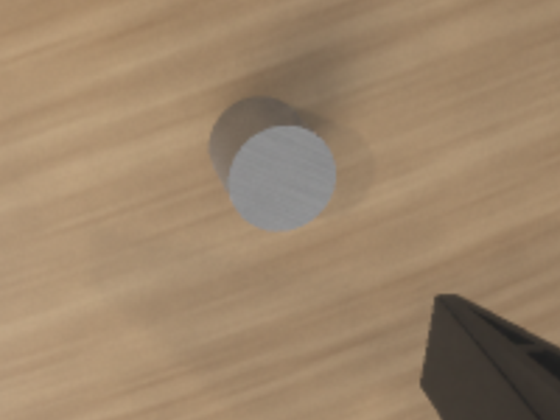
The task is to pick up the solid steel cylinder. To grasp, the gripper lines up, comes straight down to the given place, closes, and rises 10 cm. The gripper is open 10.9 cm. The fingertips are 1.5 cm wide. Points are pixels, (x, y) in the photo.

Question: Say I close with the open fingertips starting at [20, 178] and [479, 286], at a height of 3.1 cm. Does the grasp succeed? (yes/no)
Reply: no
